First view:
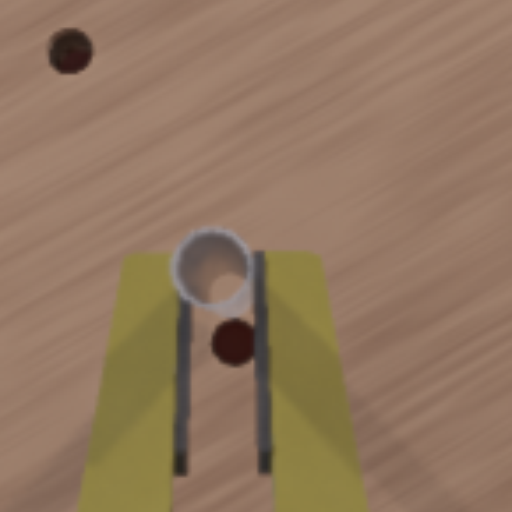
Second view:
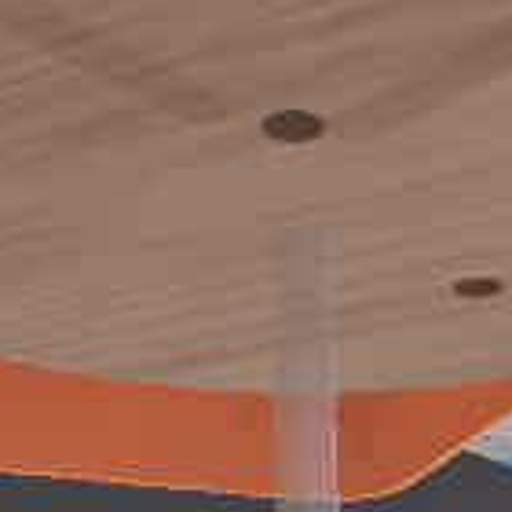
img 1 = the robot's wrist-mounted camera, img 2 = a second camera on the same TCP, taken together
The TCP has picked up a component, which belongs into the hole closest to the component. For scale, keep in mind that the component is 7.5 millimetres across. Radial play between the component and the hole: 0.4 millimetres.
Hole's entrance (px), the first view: [235, 342]
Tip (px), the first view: [230, 294]
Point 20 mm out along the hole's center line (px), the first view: [235, 343]
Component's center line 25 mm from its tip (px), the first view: [227, 290]
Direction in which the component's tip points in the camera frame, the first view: [-0.04, 0.12, 0.99]
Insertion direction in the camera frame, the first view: [-0.05, 0.12, 0.99]
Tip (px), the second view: [301, 239]
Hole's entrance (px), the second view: [293, 126]
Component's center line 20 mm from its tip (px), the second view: [304, 386]
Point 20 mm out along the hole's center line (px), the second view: [294, 274]
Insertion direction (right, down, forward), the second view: [-0.02, -0.97, 0.24]
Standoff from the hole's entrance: 11.7 mm
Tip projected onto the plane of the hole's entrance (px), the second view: [300, 156]
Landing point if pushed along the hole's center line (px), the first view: [230, 296]
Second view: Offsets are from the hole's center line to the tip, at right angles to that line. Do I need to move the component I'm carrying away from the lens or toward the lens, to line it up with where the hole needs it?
I need to move it toward the lens.
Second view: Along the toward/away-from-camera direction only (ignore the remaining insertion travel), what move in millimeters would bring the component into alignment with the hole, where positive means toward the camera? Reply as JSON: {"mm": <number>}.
{"mm": 7.8}
